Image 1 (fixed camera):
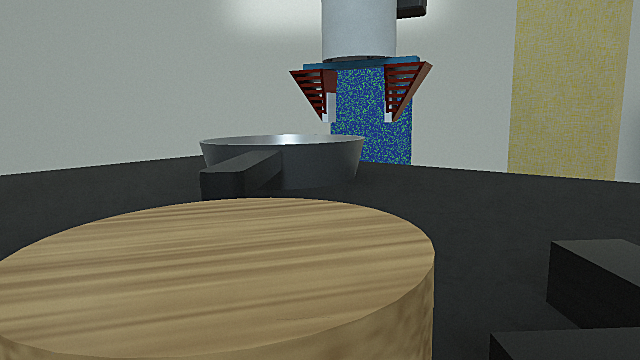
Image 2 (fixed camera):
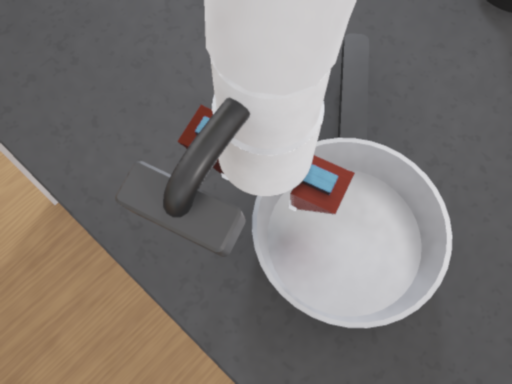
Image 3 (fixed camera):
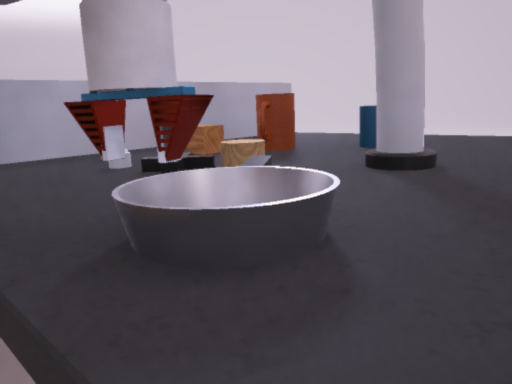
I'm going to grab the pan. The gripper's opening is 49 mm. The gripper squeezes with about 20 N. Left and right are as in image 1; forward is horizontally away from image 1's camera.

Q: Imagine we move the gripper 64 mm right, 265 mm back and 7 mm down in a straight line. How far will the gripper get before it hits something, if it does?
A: All the way
